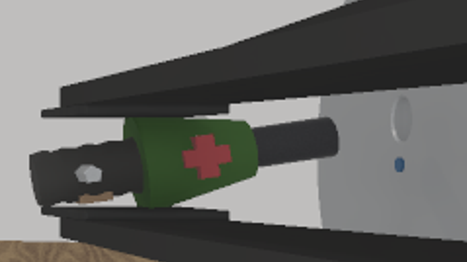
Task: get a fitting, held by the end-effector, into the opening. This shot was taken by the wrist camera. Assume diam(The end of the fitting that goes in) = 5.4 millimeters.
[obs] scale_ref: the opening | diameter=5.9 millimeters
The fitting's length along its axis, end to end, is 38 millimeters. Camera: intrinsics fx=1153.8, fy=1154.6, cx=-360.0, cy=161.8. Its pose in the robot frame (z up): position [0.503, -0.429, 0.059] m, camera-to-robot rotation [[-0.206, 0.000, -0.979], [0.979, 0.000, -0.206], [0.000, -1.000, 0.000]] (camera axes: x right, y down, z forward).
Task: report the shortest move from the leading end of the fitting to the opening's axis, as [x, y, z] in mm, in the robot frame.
[-0.5, 0.0, 2.2]
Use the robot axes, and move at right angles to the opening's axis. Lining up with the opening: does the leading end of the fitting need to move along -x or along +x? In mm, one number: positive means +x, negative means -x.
-0.5
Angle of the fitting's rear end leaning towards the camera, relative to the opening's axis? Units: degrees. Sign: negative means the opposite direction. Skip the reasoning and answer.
0
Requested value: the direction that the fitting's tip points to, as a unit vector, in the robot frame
[0.00, 0.99, 0.16]
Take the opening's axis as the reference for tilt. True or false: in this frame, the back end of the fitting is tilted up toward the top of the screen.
False
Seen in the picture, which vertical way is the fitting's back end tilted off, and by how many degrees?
Down, 9°
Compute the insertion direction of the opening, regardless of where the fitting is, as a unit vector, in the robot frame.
[0.00, 1.00, 0.00]
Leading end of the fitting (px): (331, 136)
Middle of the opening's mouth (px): (401, 119)
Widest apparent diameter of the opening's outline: 44 px
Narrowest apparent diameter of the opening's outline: 19 px
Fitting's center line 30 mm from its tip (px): (95, 171)
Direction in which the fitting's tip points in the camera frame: [0.97, -0.16, -0.20]
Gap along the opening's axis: 8.6 mm
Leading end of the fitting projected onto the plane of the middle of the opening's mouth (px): (402, 136)
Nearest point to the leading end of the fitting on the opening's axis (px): (329, 119)
